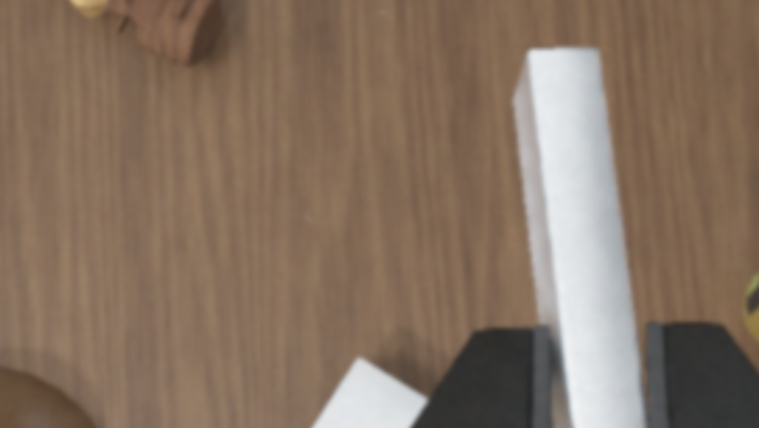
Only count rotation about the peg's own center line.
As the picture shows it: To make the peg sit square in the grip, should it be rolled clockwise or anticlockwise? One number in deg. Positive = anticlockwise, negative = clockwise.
10.9
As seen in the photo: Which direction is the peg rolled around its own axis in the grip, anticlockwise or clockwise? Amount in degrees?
Clockwise, 10.9°
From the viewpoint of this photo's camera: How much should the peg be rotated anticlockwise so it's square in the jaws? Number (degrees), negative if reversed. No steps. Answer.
10.9
